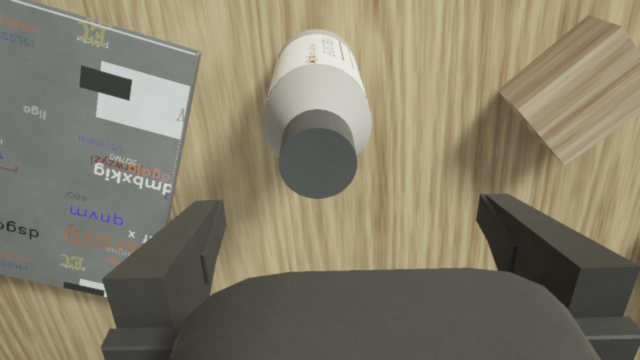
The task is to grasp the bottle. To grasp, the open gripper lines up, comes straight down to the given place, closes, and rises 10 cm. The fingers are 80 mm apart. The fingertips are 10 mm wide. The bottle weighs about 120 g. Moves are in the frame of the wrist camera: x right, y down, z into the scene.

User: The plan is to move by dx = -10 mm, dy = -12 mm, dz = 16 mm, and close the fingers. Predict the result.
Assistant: The fingers miss it, and close on air.
